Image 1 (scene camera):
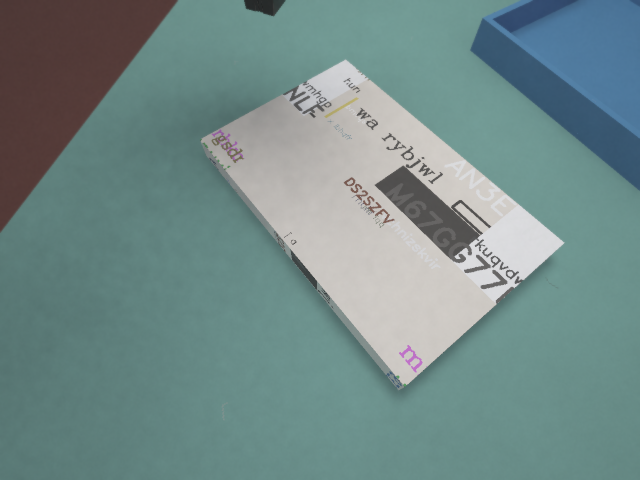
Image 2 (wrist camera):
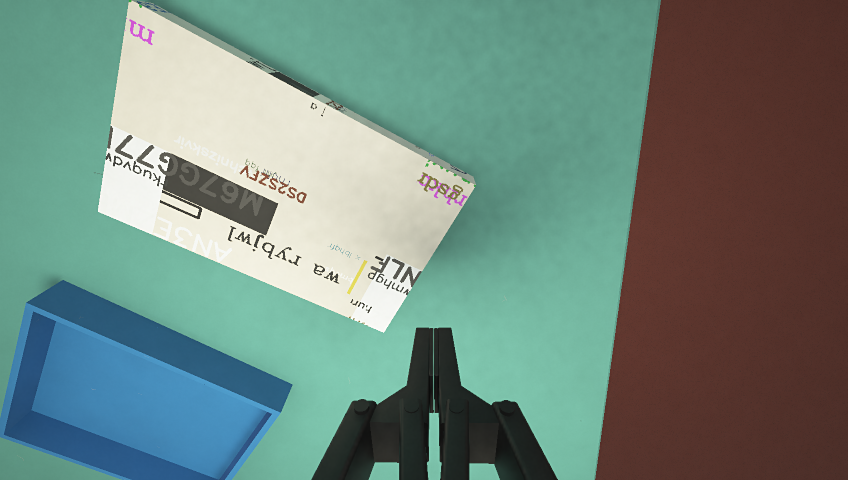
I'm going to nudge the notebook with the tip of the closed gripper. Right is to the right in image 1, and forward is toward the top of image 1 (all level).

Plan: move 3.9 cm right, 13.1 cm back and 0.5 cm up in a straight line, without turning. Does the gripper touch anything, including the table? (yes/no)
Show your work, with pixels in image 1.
Path of the gripper's tip: (269, 0) to (372, 258)
Height above the table: 5.9 cm to 6.4 cm
Nothing is in the way.
Answer: no
